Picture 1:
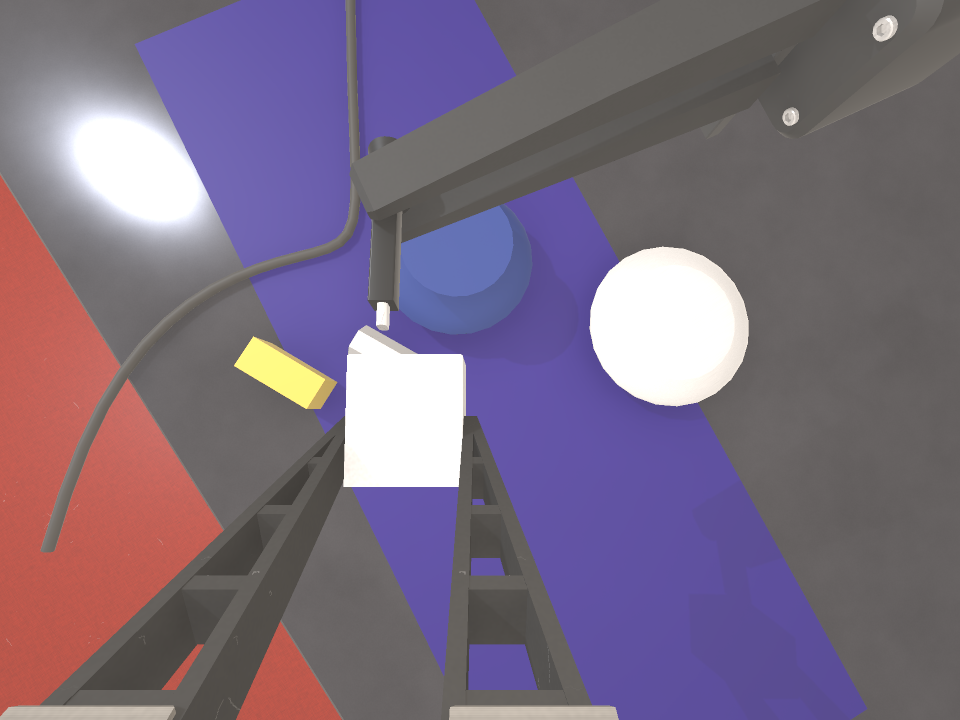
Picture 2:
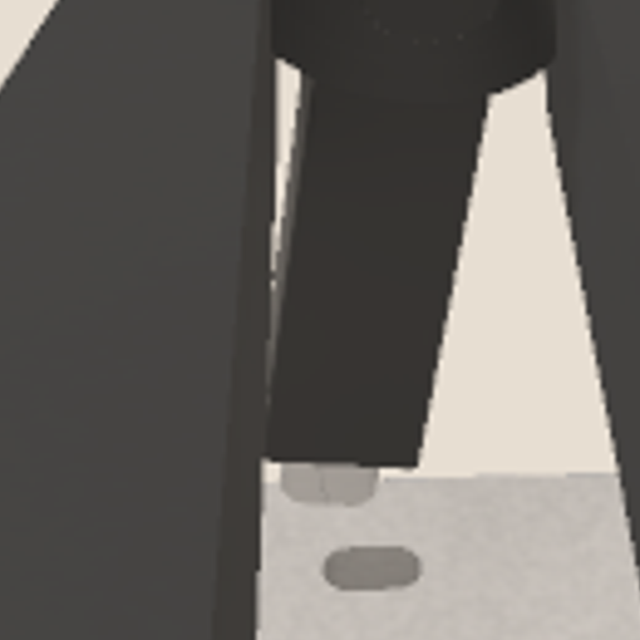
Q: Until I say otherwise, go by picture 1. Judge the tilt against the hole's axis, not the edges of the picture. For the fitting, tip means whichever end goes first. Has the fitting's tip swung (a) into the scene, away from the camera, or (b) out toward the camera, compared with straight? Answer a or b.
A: b

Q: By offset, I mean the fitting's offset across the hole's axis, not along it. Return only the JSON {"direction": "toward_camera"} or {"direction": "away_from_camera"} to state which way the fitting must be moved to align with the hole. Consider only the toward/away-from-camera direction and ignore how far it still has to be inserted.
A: {"direction": "away_from_camera"}

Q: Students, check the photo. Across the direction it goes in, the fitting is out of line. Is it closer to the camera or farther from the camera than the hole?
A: Closer

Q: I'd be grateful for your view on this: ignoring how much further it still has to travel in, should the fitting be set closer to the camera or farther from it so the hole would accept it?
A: farther
